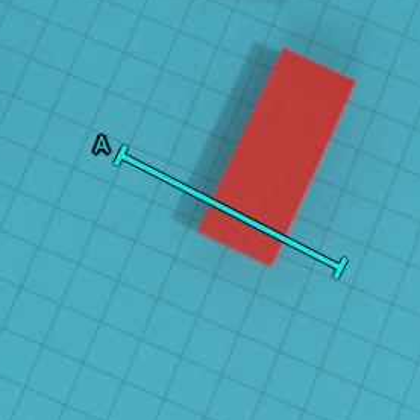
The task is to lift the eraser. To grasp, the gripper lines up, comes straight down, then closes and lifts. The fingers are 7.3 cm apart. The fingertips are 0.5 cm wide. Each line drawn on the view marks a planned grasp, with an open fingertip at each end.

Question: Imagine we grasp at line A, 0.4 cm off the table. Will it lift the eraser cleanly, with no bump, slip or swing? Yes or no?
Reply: Yes
